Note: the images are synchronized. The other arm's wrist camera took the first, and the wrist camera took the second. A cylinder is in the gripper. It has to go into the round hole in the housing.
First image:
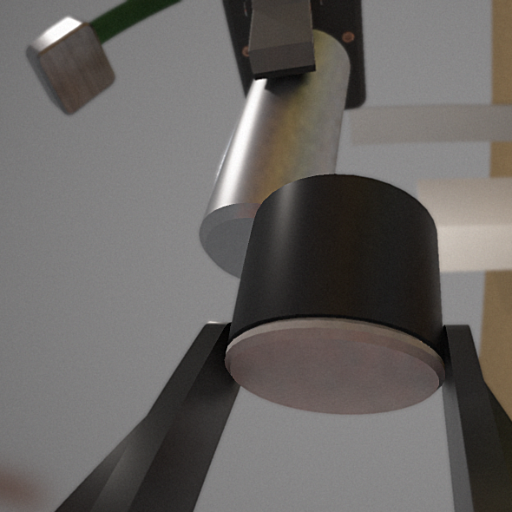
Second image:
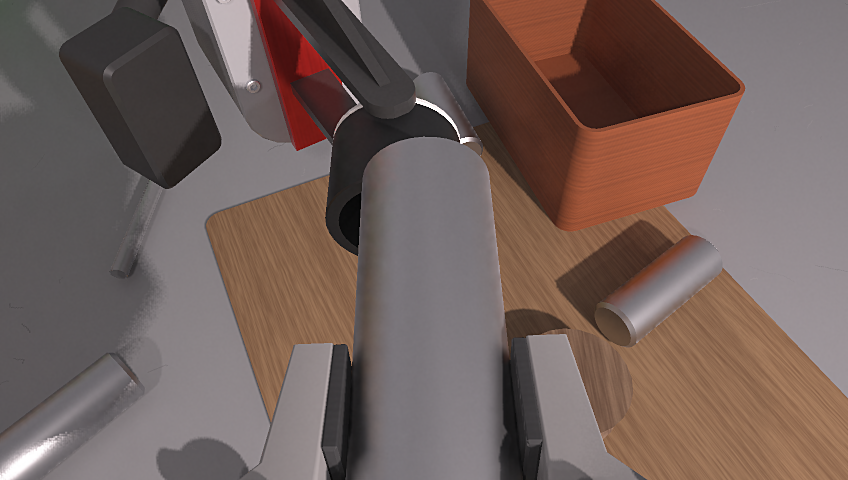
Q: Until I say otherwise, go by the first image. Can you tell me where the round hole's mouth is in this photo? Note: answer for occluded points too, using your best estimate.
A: [344, 239]
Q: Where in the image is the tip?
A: [259, 254]
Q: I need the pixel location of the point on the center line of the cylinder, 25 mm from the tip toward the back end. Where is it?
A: [278, 170]
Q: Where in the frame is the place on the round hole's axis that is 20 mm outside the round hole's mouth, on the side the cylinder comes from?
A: [351, 165]
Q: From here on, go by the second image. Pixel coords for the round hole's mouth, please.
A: [395, 223]
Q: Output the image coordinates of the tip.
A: [425, 176]
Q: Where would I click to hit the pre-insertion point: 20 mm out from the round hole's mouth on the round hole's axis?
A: [395, 293]
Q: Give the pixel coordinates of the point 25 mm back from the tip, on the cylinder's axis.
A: [428, 271]
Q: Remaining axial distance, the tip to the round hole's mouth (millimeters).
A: 2 mm
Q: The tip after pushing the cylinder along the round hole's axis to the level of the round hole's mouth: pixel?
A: [425, 168]
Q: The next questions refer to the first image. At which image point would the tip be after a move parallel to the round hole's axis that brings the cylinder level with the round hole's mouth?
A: [257, 263]
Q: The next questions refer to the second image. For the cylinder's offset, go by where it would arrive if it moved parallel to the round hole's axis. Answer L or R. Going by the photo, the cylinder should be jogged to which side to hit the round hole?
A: L
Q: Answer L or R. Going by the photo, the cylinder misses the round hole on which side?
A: R
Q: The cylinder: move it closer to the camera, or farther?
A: Farther
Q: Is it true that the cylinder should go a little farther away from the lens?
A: Yes
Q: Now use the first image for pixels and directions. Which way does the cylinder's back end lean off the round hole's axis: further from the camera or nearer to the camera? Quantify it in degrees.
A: 0.0°
